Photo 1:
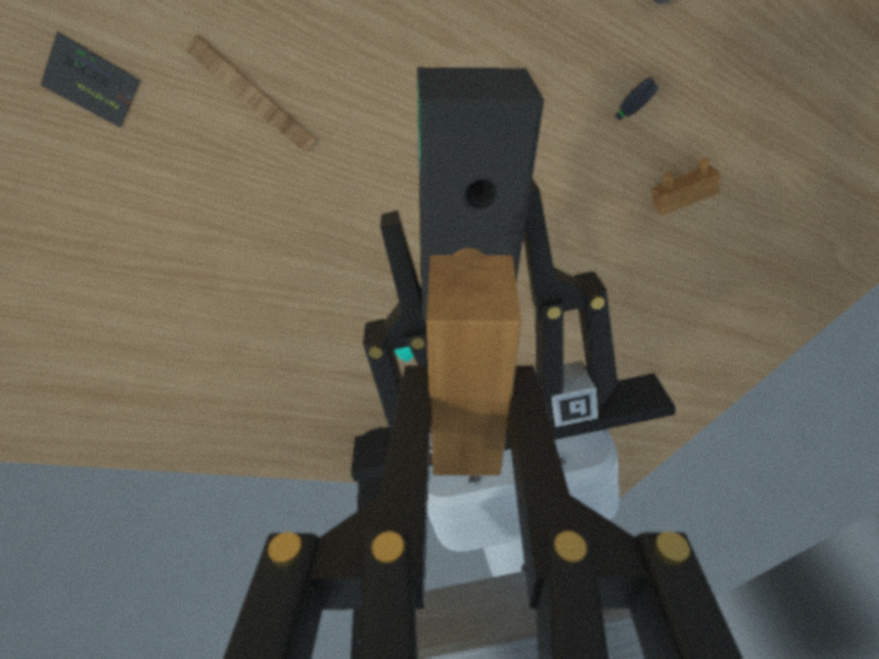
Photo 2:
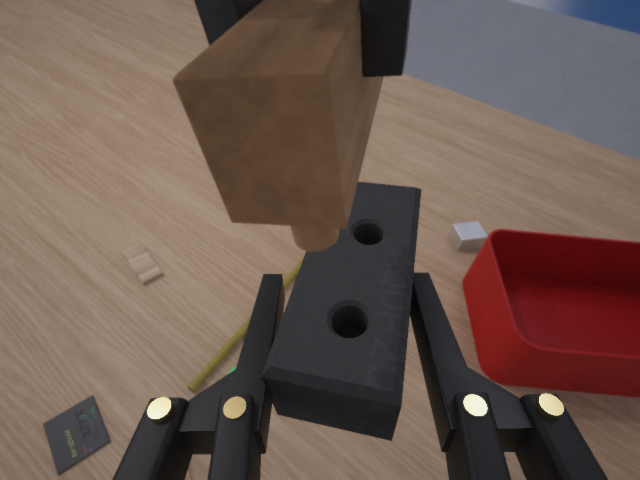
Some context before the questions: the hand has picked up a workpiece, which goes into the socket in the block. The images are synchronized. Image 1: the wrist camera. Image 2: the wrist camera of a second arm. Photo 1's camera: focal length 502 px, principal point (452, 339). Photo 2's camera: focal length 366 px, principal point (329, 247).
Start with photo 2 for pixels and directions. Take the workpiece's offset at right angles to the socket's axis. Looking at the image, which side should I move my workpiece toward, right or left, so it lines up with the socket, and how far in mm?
Right, 6.1 mm

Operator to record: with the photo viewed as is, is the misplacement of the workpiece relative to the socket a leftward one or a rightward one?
Leftward

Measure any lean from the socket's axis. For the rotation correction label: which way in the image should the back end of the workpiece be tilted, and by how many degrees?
Right, 4°

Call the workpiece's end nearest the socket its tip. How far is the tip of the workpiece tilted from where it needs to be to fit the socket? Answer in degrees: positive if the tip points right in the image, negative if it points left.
+4°
